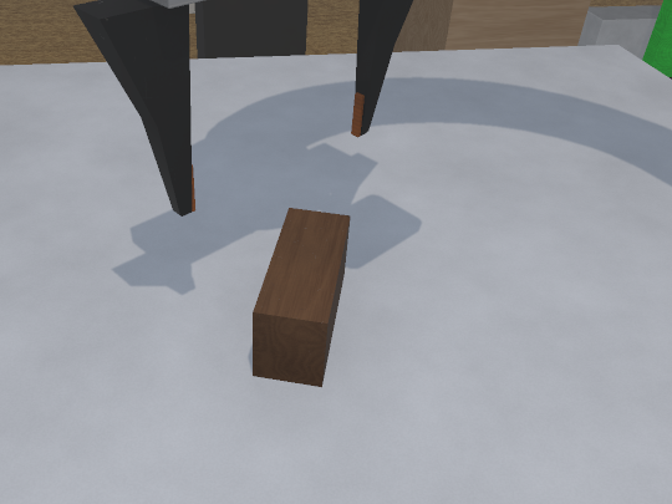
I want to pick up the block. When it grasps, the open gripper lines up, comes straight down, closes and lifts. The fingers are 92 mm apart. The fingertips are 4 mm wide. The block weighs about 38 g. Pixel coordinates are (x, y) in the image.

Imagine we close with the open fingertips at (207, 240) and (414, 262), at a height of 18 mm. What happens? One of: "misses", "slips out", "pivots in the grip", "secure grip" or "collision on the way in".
secure grip
